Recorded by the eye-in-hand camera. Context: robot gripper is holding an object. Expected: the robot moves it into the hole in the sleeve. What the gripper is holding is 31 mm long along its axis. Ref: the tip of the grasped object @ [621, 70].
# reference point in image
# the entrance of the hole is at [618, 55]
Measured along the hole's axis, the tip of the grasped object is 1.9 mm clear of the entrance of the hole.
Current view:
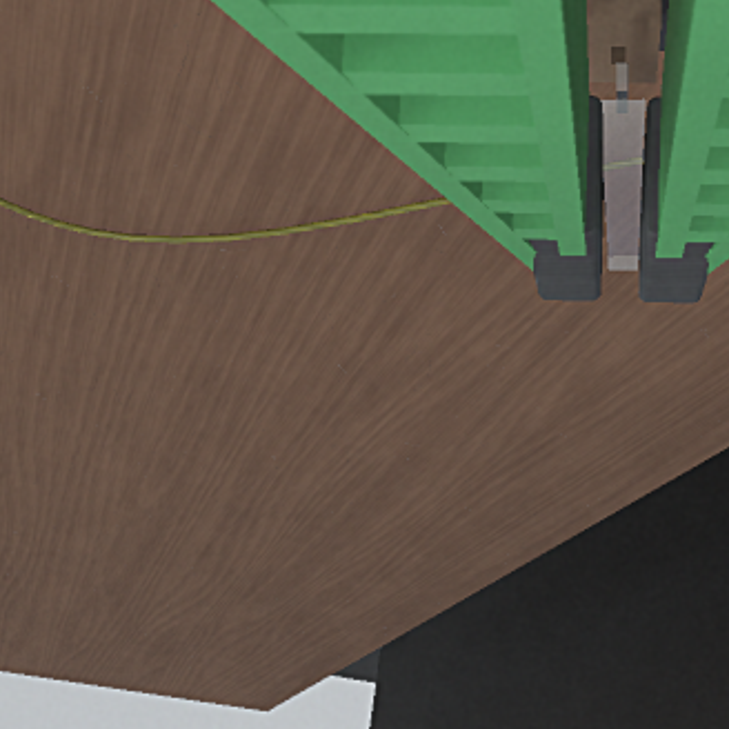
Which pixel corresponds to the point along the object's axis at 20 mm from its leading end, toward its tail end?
[622, 195]
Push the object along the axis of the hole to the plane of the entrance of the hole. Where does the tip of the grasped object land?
[622, 59]
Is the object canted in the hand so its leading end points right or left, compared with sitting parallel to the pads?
Left
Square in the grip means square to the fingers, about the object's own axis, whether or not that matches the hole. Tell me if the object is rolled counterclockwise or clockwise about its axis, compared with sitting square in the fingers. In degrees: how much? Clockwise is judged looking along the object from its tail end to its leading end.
Unclear from this view: probably between 23.0 deg clockwise and 9.0 deg counterclockwise. I'd look again from closer, or from another side.
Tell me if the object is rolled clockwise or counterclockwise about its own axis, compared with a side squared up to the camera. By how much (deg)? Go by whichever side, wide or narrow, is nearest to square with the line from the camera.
Hard to tell from this view: probably between 13.0 deg clockwise and 20.0 deg counterclockwise. I'd look again from closer, or from another side.
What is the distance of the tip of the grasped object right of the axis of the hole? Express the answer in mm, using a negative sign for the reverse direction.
0.6
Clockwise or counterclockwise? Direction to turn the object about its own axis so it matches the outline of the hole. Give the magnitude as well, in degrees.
Can't tell exactly from this view: probably between 22.0 deg clockwise and 11.0 deg counterclockwise. I'd look again from closer, or from another side.
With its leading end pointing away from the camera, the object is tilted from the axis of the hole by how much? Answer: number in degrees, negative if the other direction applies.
0.0
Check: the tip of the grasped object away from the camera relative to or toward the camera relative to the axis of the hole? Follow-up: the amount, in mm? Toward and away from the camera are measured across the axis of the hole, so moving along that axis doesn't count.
Away, 0.9 mm
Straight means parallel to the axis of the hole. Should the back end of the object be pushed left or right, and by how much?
Left, 1.8°
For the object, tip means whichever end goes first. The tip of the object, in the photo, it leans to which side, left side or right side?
left
